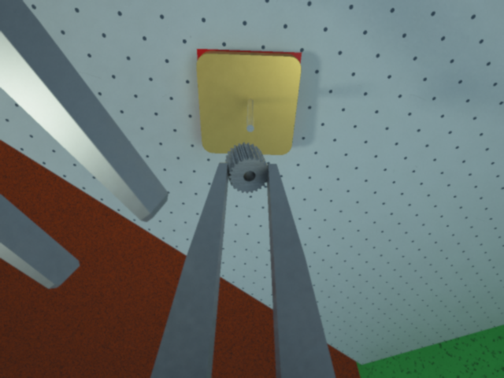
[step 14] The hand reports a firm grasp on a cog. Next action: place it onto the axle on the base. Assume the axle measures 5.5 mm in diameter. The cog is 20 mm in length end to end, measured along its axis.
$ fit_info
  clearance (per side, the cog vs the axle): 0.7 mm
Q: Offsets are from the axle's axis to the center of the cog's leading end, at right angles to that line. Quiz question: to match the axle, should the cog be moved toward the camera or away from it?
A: Toward it
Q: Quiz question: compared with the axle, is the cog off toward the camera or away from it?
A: Away from it
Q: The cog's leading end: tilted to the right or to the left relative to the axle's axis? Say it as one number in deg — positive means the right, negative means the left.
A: -10
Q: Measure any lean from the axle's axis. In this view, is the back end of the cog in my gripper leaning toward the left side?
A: No
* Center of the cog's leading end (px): (244, 159)
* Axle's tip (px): (250, 128)
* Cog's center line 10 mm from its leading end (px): (246, 167)
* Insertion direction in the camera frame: [0.00, -0.56, 0.83]
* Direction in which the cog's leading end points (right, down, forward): [-0.18, -0.56, 0.81]
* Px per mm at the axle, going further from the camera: 1.3
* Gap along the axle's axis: 44 mm
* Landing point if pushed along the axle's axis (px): (245, 132)
